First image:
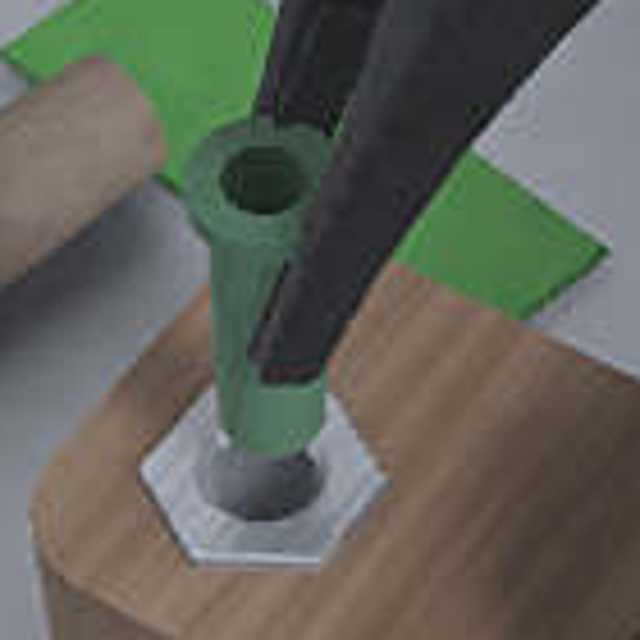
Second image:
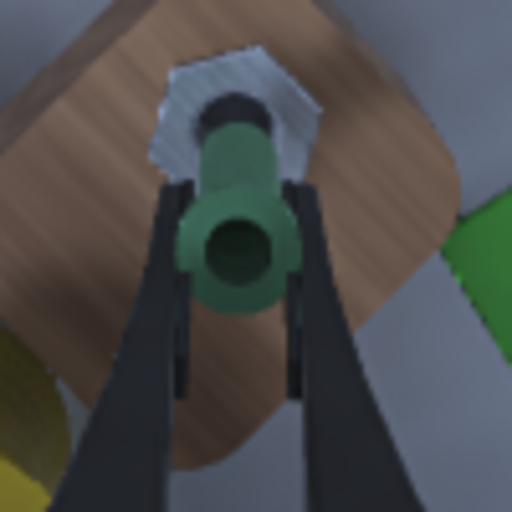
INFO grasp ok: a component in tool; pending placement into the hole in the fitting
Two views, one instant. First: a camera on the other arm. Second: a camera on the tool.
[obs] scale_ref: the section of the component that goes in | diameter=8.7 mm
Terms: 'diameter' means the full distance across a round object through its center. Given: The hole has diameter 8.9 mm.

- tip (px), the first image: (271, 411)
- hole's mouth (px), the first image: (262, 469)
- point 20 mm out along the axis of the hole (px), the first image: (251, 305)
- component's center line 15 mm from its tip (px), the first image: (267, 293)
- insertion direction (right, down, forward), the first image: [0.02, 0.51, 0.86]
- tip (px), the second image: (238, 163)
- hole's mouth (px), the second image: (235, 135)
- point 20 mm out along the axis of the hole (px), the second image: (247, 188)
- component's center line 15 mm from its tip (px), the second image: (238, 207)
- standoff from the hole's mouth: 7.2 mm
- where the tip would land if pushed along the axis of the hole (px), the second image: (235, 144)
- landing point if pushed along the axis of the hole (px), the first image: (275, 468)

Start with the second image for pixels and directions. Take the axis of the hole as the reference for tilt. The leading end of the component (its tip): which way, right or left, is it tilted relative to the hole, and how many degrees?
Right, 4°

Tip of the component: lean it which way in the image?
Left

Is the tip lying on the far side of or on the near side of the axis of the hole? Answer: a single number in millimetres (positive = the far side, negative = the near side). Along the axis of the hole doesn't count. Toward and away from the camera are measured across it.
1.0
